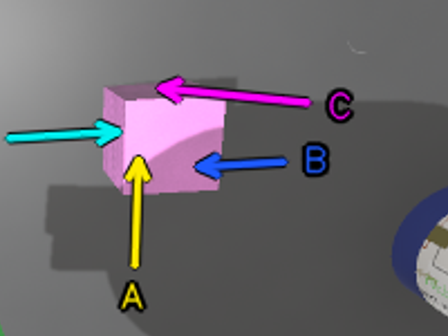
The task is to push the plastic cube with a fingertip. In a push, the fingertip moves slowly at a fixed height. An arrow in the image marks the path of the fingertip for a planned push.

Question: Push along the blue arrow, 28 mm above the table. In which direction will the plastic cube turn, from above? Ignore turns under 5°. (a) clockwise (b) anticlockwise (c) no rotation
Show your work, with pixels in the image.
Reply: The push goes from [283, 162] to [199, 166].
In the image, it goes mostly left.
The center of mass is at [158, 135]. Projected to the push's height, it's at [167, 142].
The push's line passes below the center of mass.
Pushing left, below the center of mass, turns it clockwise.
Answer: a
